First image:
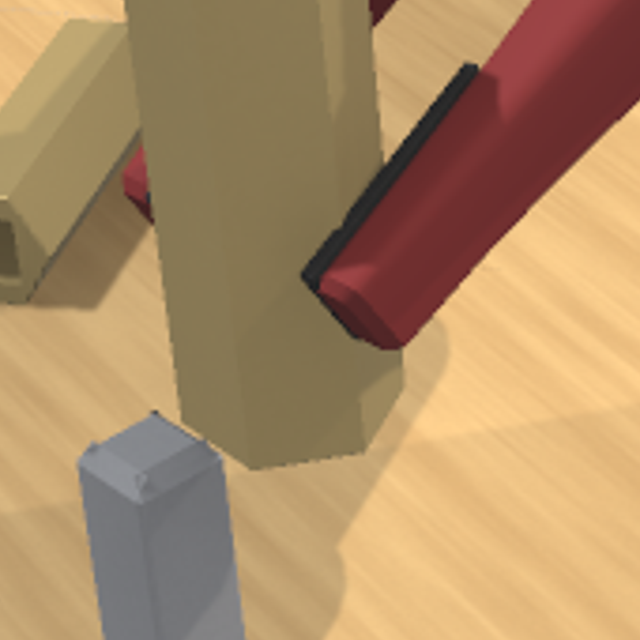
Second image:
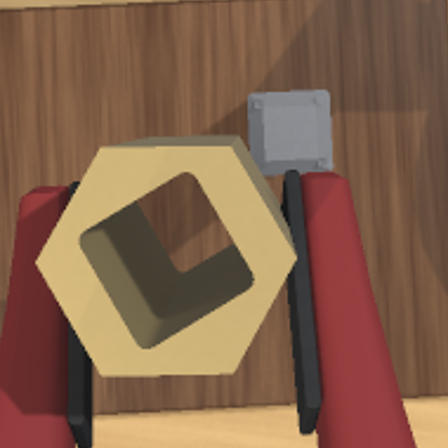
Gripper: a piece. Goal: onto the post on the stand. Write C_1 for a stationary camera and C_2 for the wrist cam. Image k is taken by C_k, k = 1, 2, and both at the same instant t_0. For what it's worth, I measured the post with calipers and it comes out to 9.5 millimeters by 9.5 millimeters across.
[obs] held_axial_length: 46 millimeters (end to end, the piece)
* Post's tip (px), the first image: [147, 442]
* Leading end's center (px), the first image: [293, 407]
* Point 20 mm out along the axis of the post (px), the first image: [120, 248]
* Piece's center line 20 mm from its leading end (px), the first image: [270, 208]
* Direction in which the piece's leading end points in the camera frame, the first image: [0.11, 0.84, 0.53]
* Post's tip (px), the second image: [290, 133]
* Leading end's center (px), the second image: [196, 212]
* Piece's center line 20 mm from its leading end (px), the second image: [185, 228]
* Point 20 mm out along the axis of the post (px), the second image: [296, 137]
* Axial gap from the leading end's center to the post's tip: 4.8 mm
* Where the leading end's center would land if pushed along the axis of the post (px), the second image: [197, 208]
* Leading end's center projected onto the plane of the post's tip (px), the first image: [299, 453]
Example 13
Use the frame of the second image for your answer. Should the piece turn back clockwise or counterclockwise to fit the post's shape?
clockwise
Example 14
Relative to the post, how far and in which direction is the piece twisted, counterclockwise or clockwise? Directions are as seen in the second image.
It's twisted 28° counterclockwise.
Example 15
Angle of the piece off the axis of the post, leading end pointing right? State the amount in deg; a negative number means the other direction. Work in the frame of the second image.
0
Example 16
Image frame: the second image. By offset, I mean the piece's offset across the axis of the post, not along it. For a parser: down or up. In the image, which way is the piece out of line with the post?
down
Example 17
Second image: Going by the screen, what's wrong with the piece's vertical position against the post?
It's low
